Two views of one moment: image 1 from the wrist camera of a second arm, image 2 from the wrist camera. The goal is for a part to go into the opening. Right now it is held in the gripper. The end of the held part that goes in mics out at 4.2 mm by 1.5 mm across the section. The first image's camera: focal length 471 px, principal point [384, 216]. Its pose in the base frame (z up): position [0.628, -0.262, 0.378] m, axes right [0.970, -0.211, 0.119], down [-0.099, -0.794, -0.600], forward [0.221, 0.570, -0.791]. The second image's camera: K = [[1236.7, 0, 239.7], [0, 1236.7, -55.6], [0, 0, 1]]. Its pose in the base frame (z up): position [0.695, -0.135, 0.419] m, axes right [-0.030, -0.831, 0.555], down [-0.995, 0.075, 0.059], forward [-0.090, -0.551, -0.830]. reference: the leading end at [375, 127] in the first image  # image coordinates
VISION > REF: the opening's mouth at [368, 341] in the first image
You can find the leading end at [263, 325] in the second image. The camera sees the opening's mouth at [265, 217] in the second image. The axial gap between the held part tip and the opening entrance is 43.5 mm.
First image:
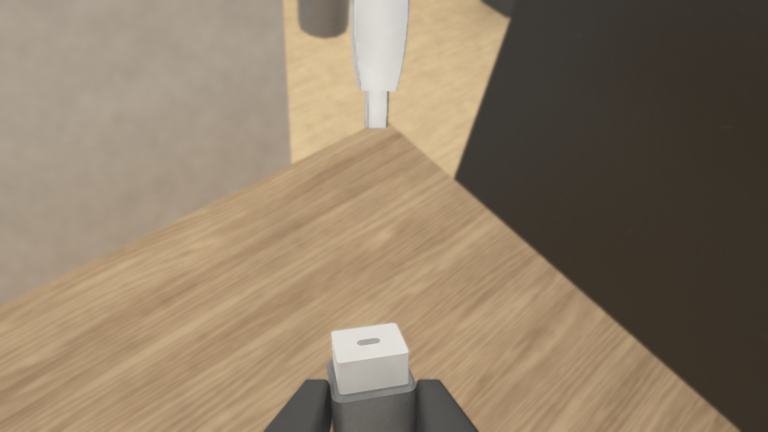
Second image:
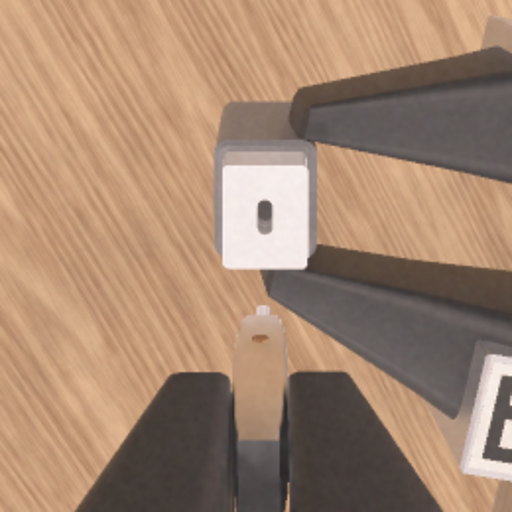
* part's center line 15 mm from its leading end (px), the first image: [378, 36]
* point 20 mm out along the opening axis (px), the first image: [364, 251]
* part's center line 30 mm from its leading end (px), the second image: [259, 461]
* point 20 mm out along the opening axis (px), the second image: [263, 269]
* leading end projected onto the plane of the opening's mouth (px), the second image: [266, 196]
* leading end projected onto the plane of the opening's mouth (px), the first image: [382, 340]
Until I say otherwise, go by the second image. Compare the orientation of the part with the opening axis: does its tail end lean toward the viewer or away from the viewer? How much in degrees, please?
toward, 3.4°
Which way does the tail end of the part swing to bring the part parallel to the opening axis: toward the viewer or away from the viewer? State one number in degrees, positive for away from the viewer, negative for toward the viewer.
+3.4
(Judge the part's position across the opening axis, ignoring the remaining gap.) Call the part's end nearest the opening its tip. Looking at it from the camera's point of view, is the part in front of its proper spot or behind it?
front
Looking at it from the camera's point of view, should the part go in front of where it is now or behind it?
behind
